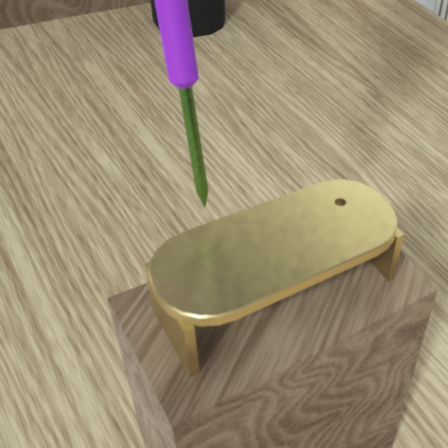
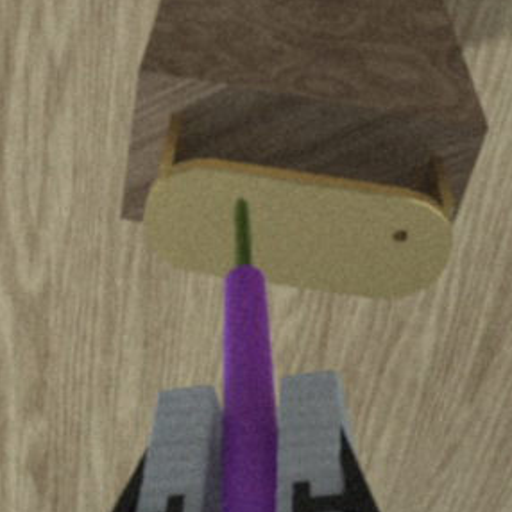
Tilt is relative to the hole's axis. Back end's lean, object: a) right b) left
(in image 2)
a

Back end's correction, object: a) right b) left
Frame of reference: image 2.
b

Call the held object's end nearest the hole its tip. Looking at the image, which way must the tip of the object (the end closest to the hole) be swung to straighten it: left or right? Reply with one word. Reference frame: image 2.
right

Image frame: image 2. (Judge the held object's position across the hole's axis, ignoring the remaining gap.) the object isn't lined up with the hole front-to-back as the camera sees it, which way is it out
forward, toward the camera

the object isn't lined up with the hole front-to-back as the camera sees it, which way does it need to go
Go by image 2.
back, away from the camera

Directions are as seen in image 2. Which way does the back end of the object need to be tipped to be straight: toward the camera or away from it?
The back end needs to be tipped away from the camera.

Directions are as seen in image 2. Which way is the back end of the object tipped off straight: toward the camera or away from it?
The back end is tipped toward the camera.

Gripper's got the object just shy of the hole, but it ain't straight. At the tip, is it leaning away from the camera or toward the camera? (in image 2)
Away

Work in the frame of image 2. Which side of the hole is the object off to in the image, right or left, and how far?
Left, 39.3 mm

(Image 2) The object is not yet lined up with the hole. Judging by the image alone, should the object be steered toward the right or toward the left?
Toward the right

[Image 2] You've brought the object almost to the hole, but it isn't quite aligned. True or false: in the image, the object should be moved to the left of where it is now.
False
